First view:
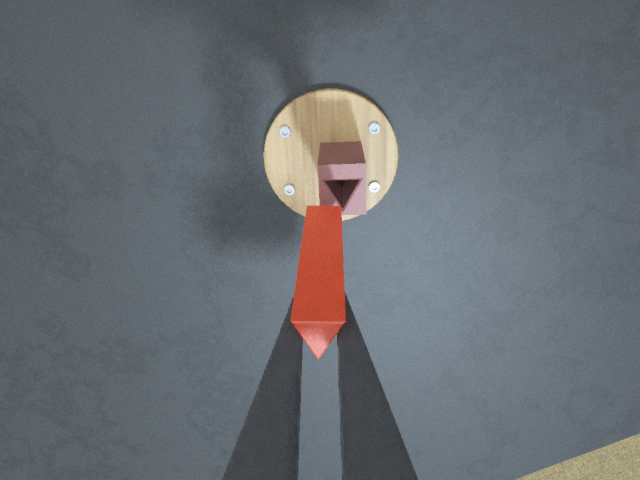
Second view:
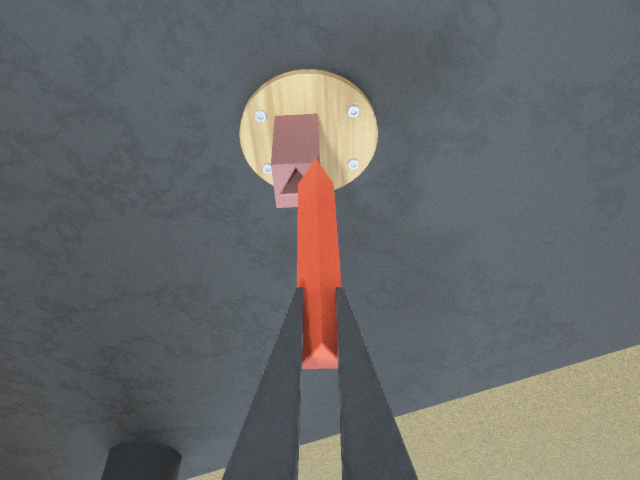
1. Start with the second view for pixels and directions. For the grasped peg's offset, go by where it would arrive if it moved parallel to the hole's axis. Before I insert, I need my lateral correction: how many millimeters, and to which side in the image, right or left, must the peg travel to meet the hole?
7.9 mm, left

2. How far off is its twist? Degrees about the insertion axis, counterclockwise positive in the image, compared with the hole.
-3

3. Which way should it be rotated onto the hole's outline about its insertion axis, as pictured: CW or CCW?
CCW

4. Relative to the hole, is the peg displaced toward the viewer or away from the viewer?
Toward the viewer
